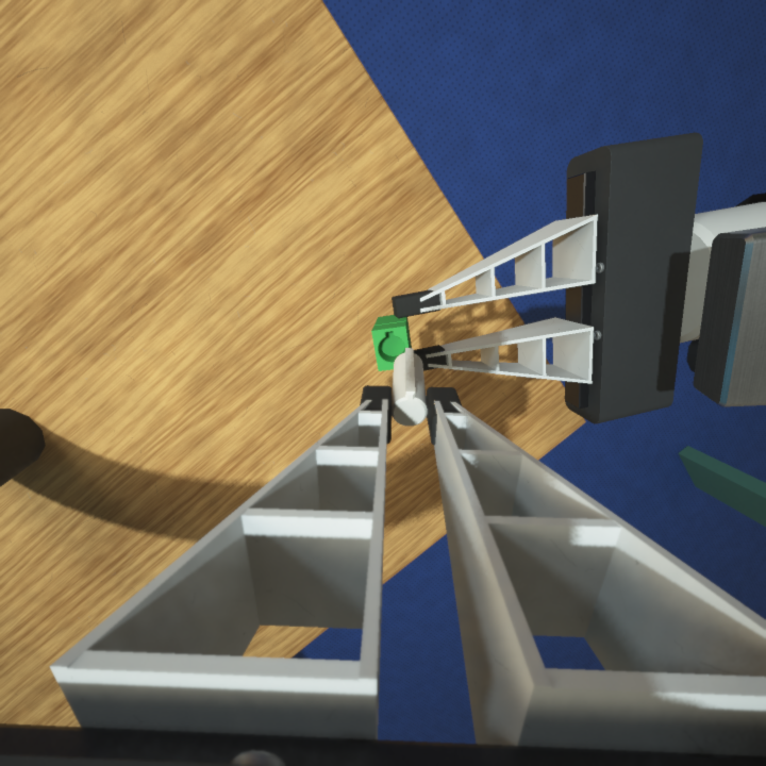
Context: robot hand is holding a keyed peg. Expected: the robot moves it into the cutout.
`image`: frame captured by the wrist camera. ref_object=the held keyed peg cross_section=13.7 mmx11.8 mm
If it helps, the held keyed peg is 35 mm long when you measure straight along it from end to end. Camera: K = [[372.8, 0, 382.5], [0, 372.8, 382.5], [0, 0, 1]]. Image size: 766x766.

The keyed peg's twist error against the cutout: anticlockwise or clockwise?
The twist error is clockwise.
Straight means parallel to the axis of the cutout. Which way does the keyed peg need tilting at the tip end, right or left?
Right
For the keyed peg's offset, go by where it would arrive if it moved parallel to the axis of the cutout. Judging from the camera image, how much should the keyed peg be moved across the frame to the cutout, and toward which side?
7.8 mm toward the left
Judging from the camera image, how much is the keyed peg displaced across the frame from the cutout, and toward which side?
7.8 mm toward the right
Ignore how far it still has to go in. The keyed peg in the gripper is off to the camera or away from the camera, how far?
Away from the camera, 1.3 mm.
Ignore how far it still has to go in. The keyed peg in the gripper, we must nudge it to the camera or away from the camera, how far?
To the camera, 1.3 mm.
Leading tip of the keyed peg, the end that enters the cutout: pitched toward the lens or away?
Toward the lens
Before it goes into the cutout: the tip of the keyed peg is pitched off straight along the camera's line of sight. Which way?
Toward the lens
